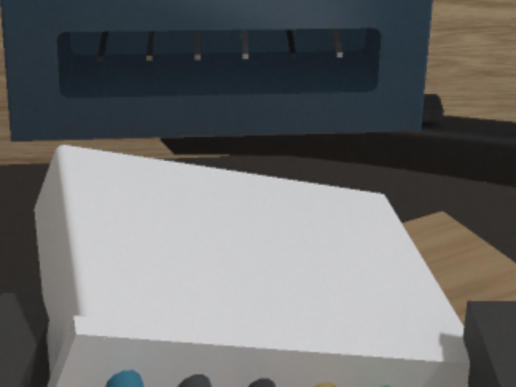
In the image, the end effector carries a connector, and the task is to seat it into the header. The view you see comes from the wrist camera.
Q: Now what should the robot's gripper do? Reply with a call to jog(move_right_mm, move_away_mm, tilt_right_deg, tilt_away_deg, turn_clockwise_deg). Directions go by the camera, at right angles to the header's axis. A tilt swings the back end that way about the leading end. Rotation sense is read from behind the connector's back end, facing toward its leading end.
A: jog(0.6, -6.8, -12, 0, -20)

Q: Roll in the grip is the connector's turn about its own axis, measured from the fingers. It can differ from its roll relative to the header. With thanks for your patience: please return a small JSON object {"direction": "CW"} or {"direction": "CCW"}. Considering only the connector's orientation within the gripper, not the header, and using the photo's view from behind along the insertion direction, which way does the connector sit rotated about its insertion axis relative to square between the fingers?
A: {"direction": "CW"}

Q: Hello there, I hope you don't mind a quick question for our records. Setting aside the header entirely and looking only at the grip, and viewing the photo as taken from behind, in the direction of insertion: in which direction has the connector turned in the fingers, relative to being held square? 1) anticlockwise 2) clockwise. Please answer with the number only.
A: 2
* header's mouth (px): (222, 63)
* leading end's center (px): (221, 202)
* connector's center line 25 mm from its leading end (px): (283, 373)
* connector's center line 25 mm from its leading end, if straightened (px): (225, 381)
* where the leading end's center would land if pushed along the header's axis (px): (218, 110)
